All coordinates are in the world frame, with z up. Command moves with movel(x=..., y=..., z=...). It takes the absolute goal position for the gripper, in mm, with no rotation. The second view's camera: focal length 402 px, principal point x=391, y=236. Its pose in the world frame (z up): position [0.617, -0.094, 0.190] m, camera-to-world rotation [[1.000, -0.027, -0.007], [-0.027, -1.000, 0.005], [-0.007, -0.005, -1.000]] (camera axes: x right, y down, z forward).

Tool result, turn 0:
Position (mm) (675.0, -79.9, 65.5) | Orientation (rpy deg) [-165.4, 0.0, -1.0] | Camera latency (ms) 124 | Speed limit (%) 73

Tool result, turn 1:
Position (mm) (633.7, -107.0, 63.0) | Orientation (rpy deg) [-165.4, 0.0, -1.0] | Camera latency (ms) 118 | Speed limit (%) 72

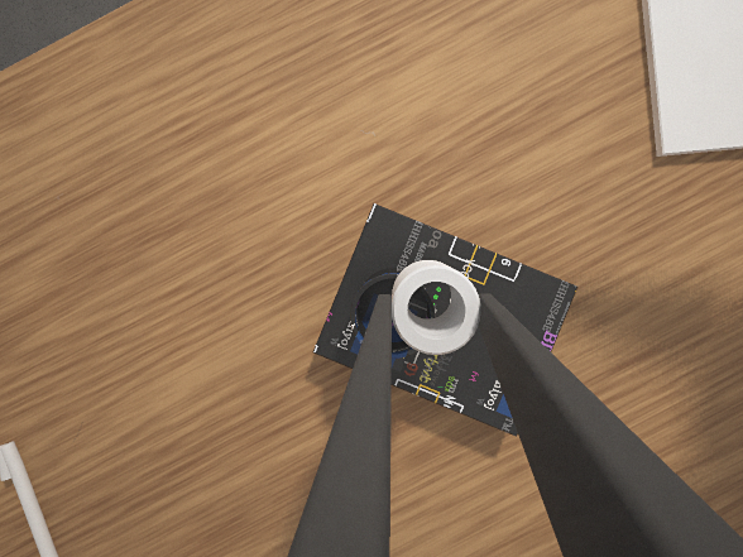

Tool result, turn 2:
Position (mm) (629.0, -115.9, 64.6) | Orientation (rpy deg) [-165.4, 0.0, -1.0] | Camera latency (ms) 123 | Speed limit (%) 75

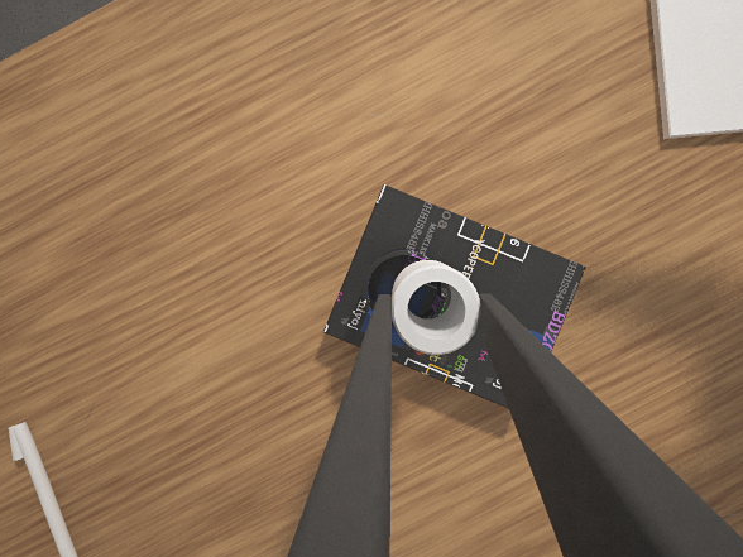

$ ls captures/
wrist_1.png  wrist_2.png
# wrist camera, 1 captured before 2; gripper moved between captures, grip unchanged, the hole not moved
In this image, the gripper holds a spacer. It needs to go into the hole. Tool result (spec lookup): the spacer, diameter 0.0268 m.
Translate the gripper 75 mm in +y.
movel(x=629.0, y=-40.9, z=64.6)
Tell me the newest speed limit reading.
75%
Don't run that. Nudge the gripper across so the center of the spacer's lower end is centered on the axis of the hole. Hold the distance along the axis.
movel(x=620.4, y=-115.5, z=64.6)
